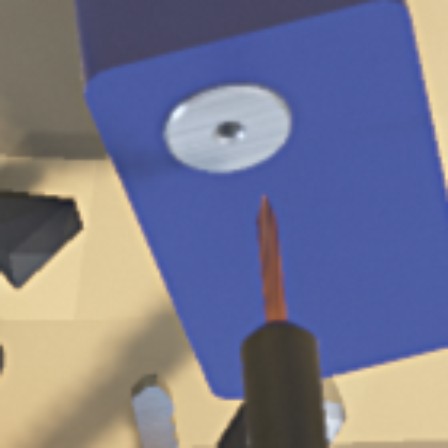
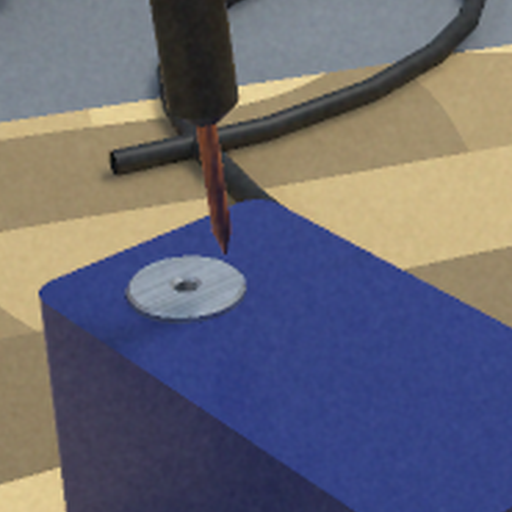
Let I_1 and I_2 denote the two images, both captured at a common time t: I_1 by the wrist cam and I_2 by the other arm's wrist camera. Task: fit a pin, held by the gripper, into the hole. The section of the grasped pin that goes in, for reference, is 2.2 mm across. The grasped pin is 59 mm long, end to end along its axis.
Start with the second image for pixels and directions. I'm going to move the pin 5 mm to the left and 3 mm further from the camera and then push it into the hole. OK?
Not yet. Swing the pin's back end 4° to the right, pivoting on its leading end. Then make that move, and slide it straight in.
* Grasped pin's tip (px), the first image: (264, 196)
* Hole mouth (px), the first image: (229, 132)
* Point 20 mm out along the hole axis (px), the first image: (258, 286)
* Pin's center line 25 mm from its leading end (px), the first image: (284, 400)
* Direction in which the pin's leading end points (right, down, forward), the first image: [-0.07, -0.71, 0.70]
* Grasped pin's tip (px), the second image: (225, 254)
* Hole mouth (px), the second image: (185, 283)
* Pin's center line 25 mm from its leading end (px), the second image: (195, 49)
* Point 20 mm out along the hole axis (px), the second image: (173, 124)
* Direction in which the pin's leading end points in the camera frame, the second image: [0.08, 0.83, 0.55]
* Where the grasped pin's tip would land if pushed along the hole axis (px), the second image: (227, 295)
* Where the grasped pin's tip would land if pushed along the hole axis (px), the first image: (256, 157)
